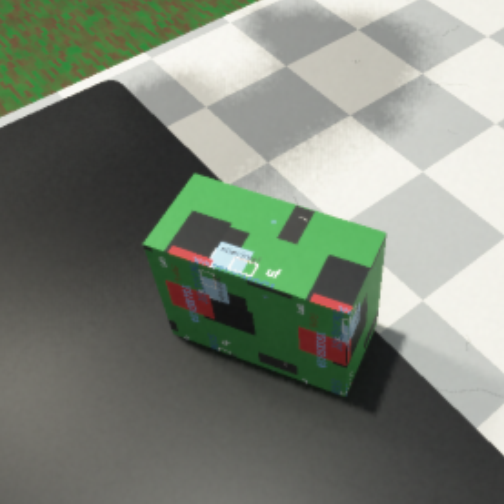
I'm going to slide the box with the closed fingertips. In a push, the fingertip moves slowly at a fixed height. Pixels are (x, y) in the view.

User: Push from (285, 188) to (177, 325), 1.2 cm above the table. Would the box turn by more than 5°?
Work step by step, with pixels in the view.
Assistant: In the view, it goes mostly down.
The center of mass is at (271, 287). Projected to the push's height, it's at (274, 312).
The push's line passes left of the center of mass.
Pushing down, left of the center of mass, turns it counterclockwise.
Answer: Yes.
